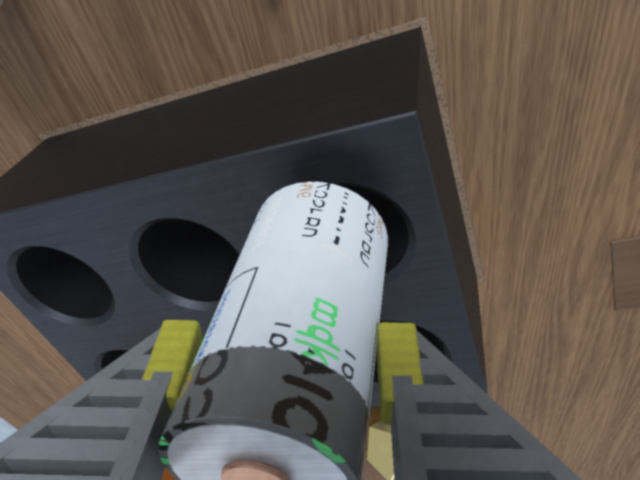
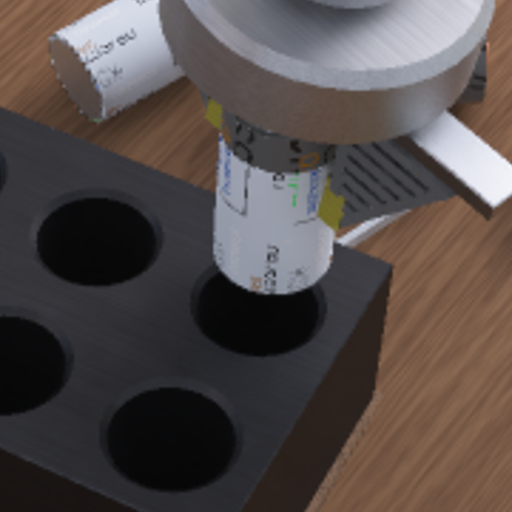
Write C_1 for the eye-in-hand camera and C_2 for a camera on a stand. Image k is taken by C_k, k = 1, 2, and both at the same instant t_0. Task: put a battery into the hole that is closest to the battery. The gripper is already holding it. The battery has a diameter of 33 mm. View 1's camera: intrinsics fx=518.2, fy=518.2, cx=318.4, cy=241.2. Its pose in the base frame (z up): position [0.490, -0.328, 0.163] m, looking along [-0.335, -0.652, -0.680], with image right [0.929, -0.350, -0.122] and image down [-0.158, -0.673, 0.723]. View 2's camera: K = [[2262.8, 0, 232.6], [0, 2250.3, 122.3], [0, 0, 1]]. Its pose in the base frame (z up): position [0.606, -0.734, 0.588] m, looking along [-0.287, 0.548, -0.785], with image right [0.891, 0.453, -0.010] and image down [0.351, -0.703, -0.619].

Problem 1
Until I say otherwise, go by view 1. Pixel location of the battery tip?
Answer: (320, 237)

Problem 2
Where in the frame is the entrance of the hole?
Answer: (345, 241)

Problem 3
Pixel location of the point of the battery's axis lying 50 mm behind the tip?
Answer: (273, 416)

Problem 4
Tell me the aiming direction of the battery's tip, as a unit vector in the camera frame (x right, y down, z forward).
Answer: [0.17, -0.63, 0.76]

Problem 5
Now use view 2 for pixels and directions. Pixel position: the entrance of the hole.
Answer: (258, 303)

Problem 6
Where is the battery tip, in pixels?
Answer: (272, 249)

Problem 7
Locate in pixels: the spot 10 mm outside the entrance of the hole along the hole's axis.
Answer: (260, 280)

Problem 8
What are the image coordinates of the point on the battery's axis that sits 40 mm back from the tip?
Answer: (281, 149)

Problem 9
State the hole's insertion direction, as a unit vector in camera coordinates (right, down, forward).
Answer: [-0.05, 0.71, 0.71]

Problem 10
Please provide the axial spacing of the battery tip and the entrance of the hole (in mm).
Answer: 11.1 mm

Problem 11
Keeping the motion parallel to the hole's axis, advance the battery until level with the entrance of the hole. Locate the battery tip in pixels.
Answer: (270, 276)

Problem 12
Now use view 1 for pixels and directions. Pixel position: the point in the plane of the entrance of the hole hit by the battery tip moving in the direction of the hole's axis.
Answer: (327, 211)

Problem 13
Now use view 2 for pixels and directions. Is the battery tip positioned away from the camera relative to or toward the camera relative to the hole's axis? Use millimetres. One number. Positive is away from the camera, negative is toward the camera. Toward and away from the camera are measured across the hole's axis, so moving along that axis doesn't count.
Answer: 10.6

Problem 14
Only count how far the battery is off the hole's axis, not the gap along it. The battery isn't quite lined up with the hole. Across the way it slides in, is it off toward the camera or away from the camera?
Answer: away

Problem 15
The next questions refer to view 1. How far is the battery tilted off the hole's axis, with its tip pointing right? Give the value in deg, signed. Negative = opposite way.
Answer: 0
